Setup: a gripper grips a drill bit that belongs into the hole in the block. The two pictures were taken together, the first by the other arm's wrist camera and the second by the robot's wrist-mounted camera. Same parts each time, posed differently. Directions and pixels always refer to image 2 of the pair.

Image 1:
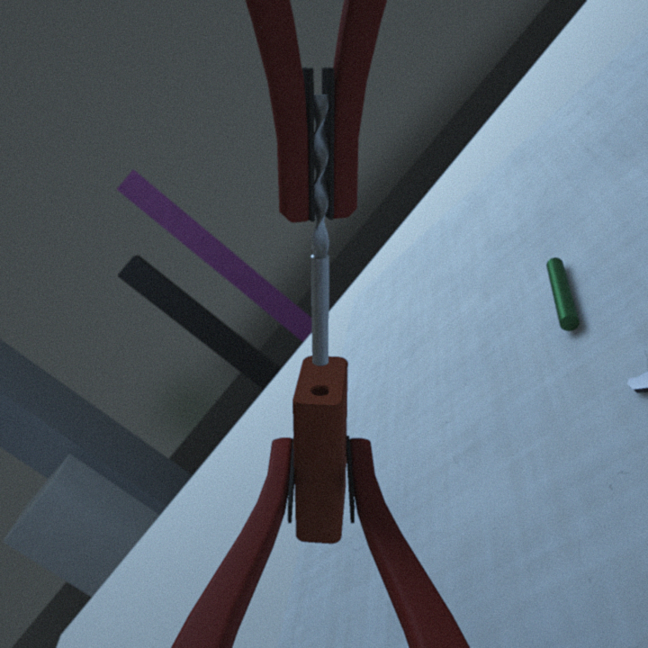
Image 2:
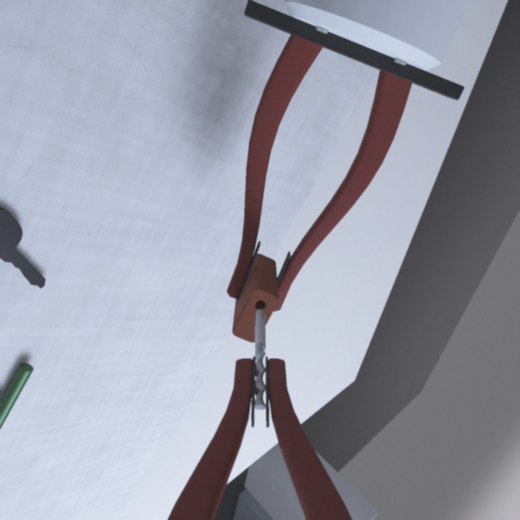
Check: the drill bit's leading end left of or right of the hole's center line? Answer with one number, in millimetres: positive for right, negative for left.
0.0
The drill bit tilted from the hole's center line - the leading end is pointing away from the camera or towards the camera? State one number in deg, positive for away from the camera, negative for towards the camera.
0
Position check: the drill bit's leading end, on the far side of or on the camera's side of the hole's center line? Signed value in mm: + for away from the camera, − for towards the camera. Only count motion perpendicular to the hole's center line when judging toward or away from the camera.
0.0
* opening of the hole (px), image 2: [260, 305]

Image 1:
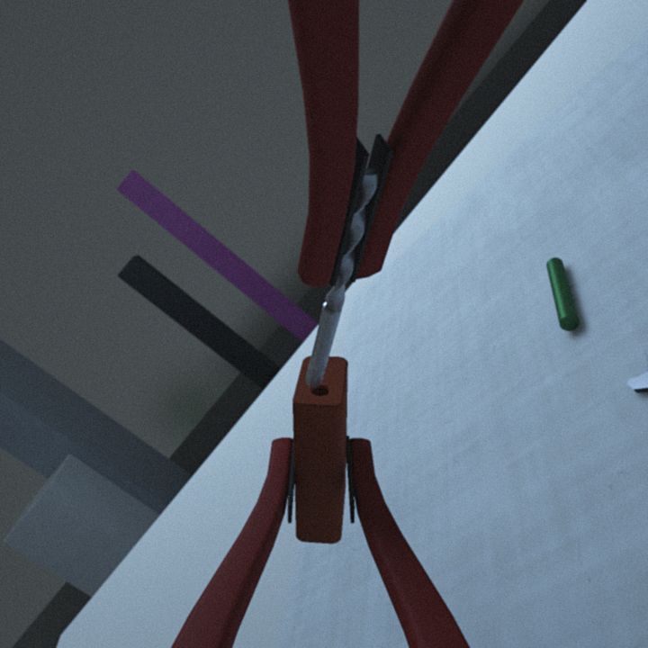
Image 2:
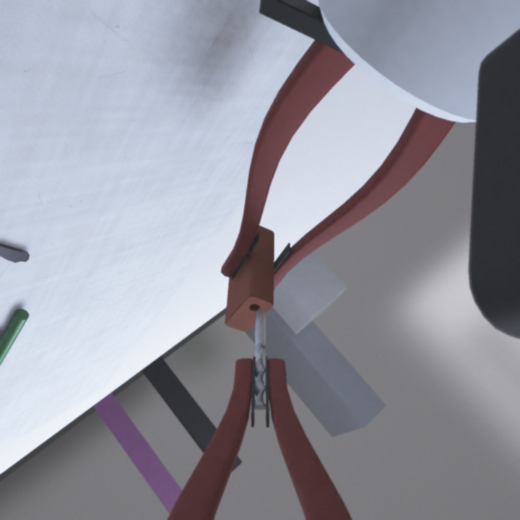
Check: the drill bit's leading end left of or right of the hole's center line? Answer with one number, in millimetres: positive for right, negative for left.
2.7
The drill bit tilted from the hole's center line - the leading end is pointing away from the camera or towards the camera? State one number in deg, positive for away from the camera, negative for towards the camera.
27
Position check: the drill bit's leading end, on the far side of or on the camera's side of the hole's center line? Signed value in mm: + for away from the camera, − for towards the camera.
-1.9
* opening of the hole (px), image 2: [254, 307]

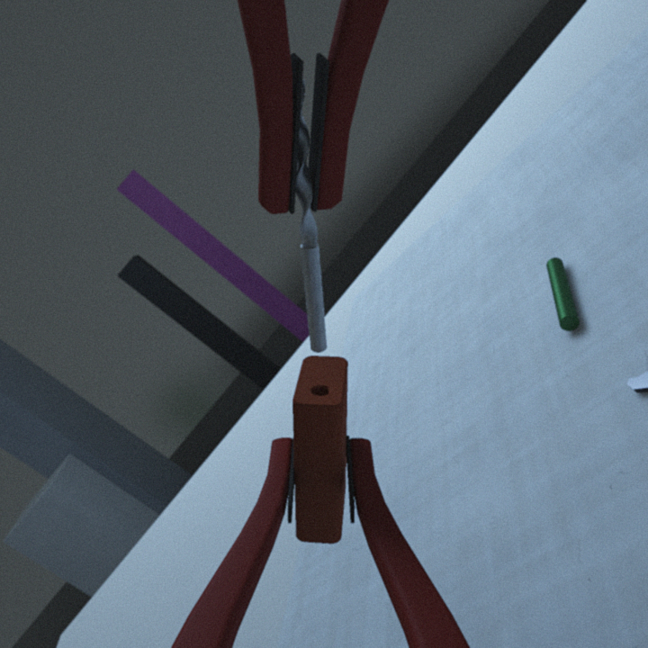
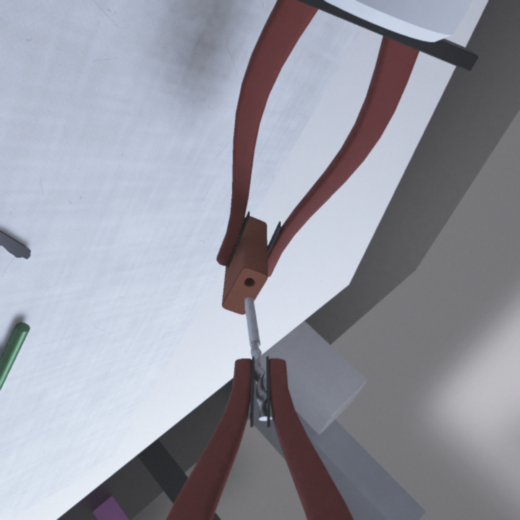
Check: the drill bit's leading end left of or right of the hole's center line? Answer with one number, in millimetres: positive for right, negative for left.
0.0
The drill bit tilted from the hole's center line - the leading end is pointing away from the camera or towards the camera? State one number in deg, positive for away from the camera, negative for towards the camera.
5
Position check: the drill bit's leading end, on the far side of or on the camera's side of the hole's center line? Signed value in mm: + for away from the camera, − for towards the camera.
1.1
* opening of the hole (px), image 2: [249, 282]

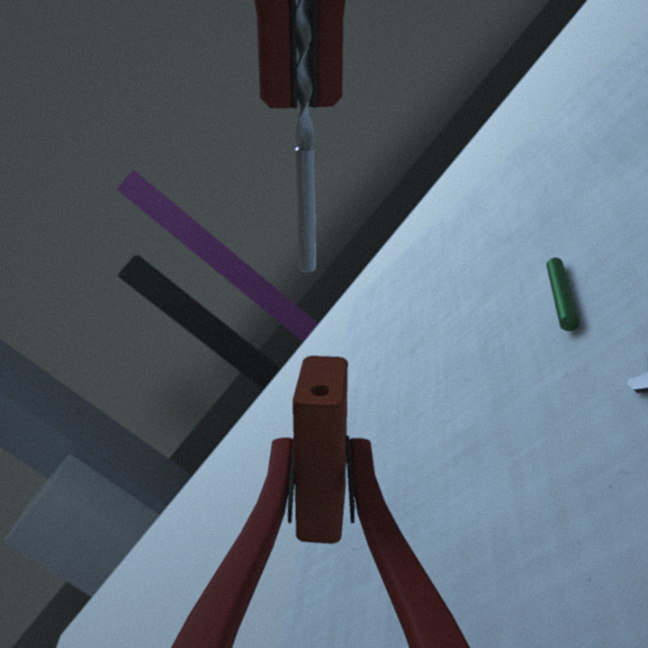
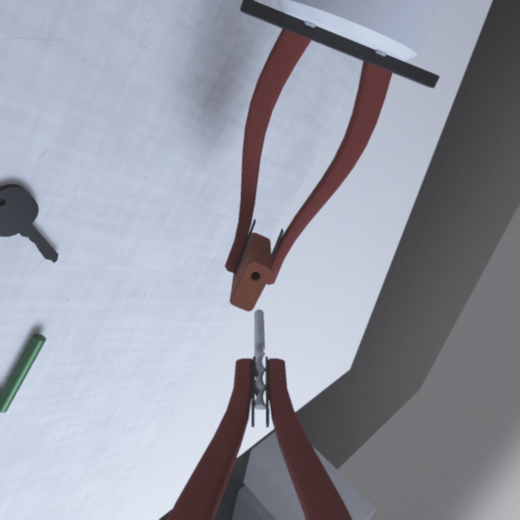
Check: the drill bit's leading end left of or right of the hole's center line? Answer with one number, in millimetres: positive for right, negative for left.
1.9
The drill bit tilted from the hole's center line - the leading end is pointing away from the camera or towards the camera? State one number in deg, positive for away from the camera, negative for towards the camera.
0
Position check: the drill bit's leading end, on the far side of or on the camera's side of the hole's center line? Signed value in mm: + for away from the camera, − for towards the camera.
4.2
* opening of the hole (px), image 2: [255, 276]
